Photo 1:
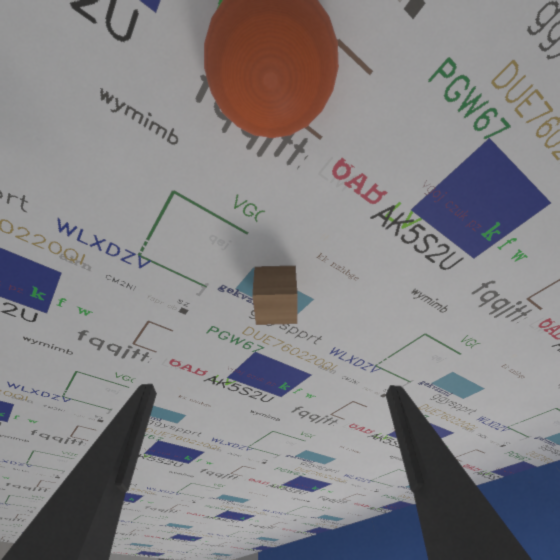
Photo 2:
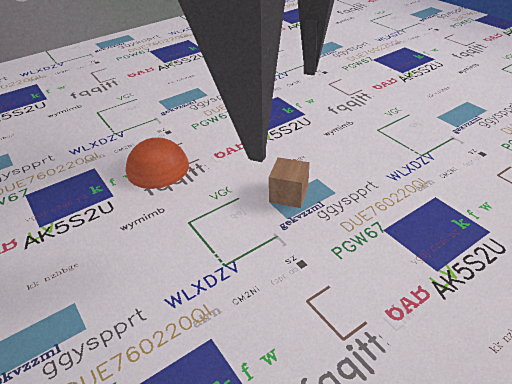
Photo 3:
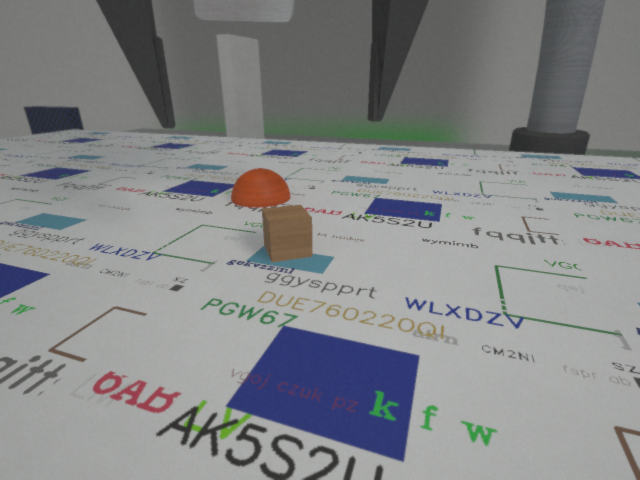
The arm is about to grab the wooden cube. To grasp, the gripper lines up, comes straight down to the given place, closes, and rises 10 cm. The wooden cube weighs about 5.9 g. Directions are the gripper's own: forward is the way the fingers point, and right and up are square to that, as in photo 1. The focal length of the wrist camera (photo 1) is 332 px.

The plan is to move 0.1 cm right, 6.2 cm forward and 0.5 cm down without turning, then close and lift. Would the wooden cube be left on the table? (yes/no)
no
